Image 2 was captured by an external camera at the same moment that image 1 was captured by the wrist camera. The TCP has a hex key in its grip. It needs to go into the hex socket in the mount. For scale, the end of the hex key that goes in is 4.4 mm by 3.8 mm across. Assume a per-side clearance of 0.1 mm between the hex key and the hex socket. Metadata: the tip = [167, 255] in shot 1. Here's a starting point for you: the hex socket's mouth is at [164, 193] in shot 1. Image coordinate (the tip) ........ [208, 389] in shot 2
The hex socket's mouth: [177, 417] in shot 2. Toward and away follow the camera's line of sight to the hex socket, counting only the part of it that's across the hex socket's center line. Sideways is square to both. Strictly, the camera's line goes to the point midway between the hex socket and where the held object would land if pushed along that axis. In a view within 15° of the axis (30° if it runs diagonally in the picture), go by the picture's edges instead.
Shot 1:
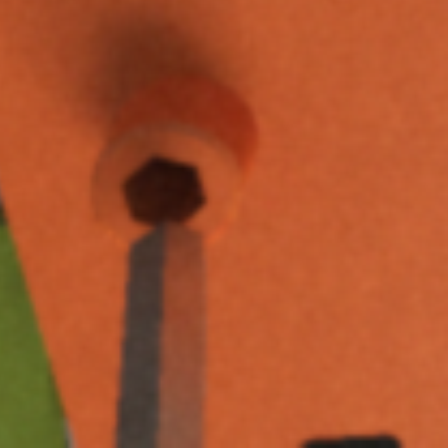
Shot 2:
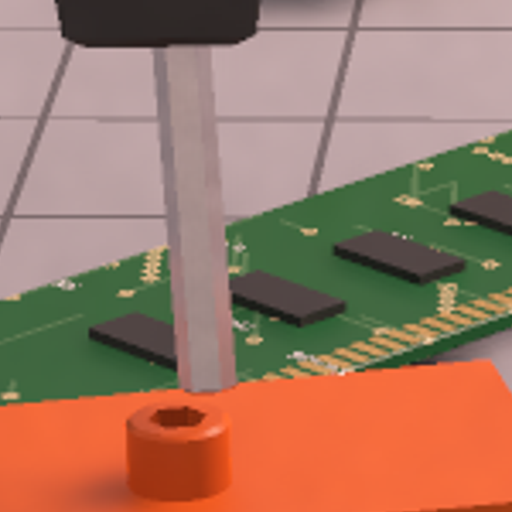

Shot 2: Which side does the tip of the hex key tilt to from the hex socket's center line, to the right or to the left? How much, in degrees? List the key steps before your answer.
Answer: Tip at [208, 389]
20 mm back along its center line: [187, 129]
If it were straight, that would be at [200, 140]
The difference has a component of 11.9 px to the left
At about 13.34 px/mm, that's 11.9 / 13.34 = 0.9 mm
Its back end leans asin(0.9 / 20) = 3° that way, so its tip points to the right
Answer: Right, 3 degrees

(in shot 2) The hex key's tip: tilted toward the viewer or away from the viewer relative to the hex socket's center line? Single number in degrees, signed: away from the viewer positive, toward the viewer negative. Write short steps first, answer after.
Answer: If it were straight, the hex key would be seen about 69° from end-on
It's seen about 80° from end-on
Its back end leans 80 - 69 = 11° away from the viewer, so its tip points toward the viewer
Answer: -11

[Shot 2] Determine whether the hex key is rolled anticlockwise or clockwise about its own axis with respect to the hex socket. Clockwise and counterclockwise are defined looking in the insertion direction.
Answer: Clockwise

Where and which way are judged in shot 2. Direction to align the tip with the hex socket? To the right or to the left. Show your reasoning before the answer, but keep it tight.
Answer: Tip at [208, 389], hex socket at [177, 417]
Gap along the axis ≈ 2.0 mm
Pushed straight in, it lands at [209, 414]
Its miss has a component of 31.7 px to the right
Scale that way ≈ 13.17 px/mm
Offset = 31.7 / 13.17 = 2.4 mm
Answer: Left
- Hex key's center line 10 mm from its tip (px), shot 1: [163, 365]
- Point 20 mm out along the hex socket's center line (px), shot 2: [168, 168]
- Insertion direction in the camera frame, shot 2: [0.03, 0.92, 0.38]
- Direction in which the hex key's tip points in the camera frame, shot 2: [0.07, 0.98, 0.20]
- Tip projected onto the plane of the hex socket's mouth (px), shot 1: [175, 233]

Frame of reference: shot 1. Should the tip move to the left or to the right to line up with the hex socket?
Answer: Left
